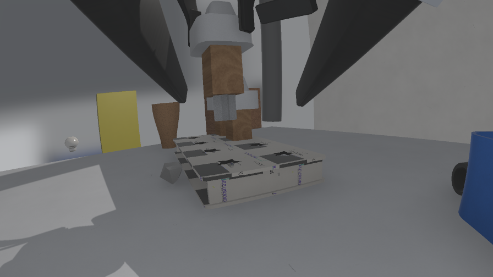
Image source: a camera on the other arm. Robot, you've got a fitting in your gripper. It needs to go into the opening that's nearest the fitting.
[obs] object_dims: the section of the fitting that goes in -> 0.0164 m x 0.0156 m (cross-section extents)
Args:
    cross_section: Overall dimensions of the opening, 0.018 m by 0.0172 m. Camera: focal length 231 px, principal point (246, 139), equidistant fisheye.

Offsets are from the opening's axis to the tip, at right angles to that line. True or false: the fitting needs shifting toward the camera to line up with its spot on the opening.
True
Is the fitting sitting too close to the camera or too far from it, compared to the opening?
Too far
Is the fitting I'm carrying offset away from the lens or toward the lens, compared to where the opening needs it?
It's offset away from the lens.
